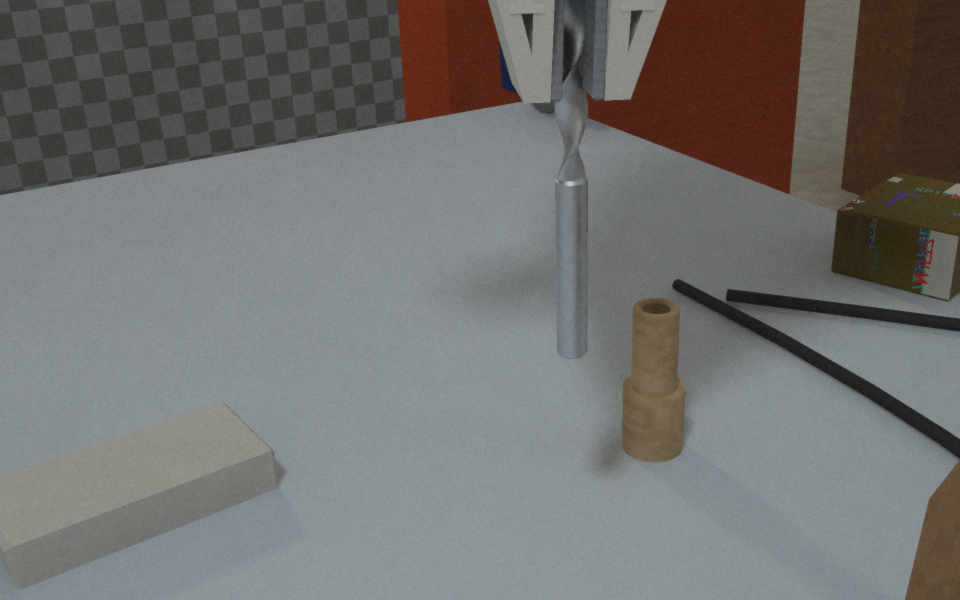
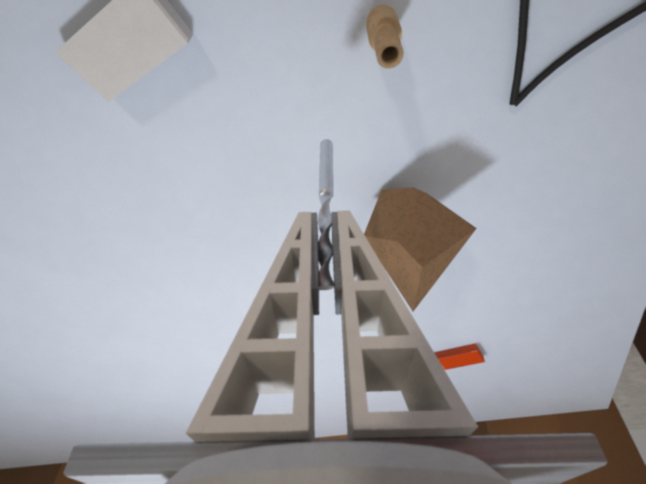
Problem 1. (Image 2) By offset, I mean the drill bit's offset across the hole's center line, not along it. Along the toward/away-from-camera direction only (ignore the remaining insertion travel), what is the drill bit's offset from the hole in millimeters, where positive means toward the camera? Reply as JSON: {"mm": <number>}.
{"mm": -31.6}
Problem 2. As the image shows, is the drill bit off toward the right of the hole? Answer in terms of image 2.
No
